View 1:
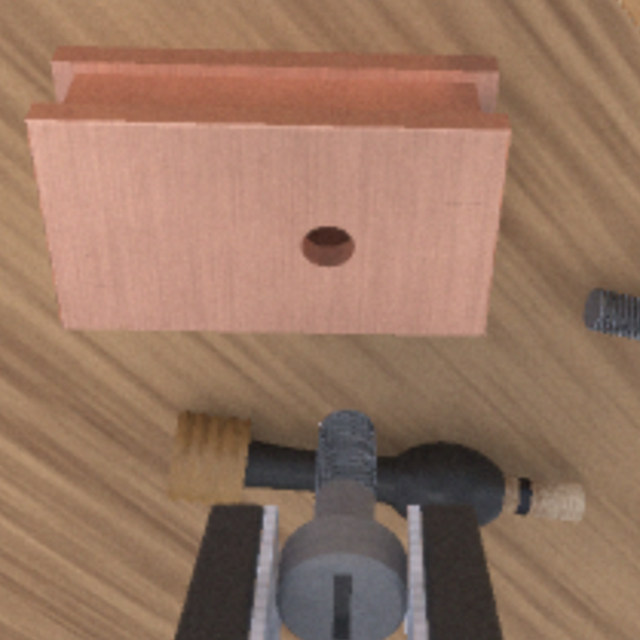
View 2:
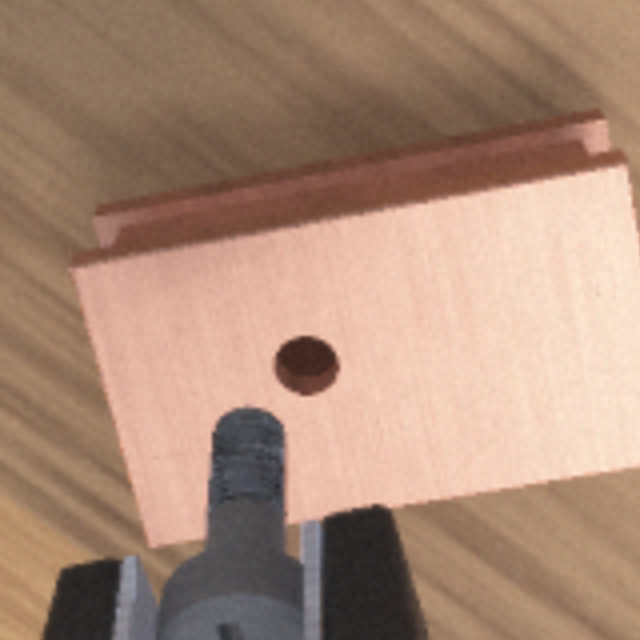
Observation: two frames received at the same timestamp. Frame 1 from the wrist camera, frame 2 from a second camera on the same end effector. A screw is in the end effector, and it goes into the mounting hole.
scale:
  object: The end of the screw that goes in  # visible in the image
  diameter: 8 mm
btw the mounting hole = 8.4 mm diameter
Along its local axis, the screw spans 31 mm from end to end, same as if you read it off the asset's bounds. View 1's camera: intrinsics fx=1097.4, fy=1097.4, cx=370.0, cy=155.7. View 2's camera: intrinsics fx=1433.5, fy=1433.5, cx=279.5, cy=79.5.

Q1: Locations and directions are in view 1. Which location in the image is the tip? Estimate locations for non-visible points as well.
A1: (347, 430)
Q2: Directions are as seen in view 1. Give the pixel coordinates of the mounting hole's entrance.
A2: (327, 246)
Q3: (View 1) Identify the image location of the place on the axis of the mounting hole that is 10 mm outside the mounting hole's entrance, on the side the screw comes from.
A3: (326, 290)
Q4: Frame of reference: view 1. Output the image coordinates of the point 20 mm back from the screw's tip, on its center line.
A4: (344, 537)
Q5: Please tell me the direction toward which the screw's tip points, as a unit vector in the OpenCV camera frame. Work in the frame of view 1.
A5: [0.00, -0.43, 0.90]
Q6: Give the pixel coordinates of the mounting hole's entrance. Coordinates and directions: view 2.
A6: (306, 366)
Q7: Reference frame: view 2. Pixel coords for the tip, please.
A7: (248, 434)
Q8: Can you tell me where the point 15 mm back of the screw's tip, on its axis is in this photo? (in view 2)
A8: (245, 536)
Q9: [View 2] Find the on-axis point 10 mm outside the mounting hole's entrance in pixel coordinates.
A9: (303, 405)
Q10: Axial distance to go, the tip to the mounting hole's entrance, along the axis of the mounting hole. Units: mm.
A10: 29.6 mm
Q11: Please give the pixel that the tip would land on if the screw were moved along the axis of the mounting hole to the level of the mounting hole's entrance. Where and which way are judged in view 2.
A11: (265, 313)
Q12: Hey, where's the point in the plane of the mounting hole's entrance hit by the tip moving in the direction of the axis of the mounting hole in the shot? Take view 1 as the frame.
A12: (348, 286)
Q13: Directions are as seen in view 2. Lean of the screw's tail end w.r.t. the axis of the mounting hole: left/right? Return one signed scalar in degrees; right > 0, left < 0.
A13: 4
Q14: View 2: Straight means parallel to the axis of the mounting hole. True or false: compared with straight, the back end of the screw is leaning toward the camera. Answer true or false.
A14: false
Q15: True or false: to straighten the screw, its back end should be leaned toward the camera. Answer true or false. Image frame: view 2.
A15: true
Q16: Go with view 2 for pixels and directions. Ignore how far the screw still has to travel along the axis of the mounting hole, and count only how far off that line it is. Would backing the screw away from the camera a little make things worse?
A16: No
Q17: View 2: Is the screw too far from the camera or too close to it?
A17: Too close to the camera, by 6.7 mm.
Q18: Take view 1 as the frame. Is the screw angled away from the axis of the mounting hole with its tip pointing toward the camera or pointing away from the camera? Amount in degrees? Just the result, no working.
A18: 10° away
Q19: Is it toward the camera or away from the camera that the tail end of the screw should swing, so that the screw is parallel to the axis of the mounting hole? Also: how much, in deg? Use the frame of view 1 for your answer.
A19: 10° away
